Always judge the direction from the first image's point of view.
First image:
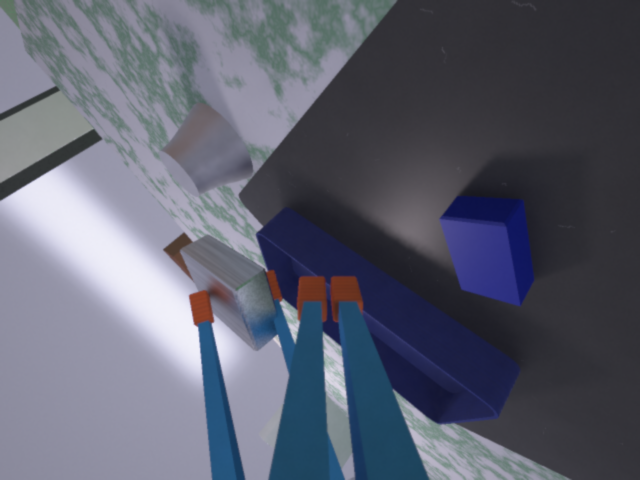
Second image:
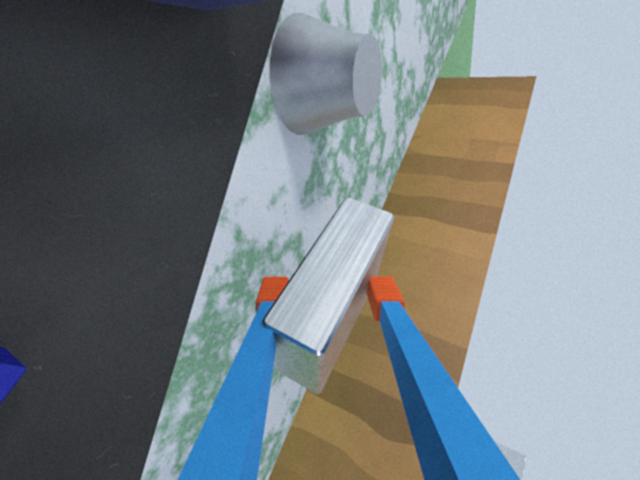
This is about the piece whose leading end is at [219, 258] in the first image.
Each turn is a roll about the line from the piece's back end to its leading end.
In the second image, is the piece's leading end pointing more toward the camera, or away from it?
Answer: away
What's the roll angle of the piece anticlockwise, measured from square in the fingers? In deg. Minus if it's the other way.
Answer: 28
